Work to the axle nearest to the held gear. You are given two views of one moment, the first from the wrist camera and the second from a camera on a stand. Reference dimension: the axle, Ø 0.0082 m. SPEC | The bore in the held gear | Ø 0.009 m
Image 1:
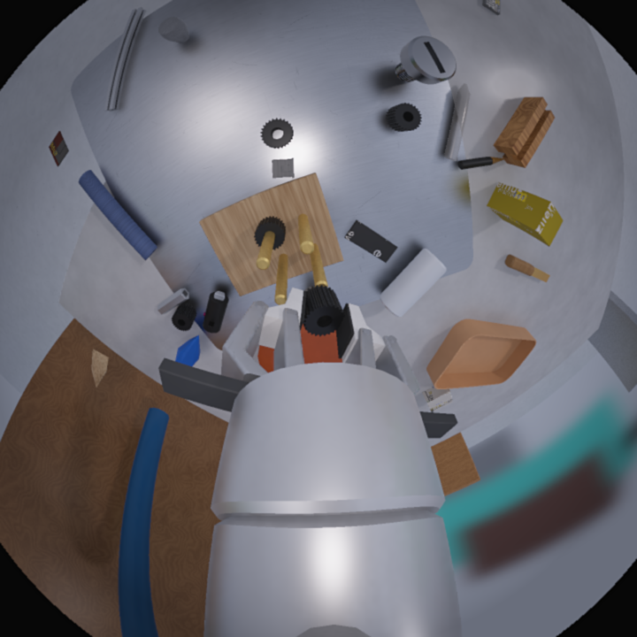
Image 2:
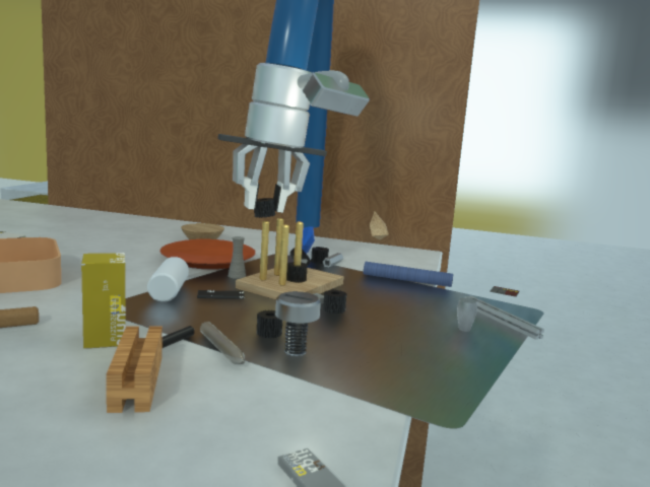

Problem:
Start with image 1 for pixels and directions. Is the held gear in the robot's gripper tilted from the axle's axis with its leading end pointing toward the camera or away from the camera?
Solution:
toward

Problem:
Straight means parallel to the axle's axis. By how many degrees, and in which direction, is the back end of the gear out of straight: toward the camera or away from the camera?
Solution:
6°, away from the camera

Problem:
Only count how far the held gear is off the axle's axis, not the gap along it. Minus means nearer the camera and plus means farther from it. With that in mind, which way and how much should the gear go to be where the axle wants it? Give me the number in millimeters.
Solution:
-5.9 mm

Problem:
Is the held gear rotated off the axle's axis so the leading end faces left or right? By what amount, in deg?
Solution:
left, 6 degrees

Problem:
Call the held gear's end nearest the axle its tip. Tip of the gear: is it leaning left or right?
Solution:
Left.
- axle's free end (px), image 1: [321, 287]
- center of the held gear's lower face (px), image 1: [317, 300]
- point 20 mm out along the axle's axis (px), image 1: [325, 305]
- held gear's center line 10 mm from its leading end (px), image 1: [321, 311]
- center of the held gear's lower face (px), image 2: [265, 215]
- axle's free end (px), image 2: [265, 221]
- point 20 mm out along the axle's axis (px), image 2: [266, 204]
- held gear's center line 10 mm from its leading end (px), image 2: [264, 207]
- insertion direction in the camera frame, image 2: [-0.07, 0.97, 0.22]
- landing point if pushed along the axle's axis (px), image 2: [264, 220]
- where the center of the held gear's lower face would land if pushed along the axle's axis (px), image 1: [316, 296]

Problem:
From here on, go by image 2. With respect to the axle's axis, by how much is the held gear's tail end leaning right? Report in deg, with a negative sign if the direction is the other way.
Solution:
-8

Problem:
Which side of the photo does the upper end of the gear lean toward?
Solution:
The left.
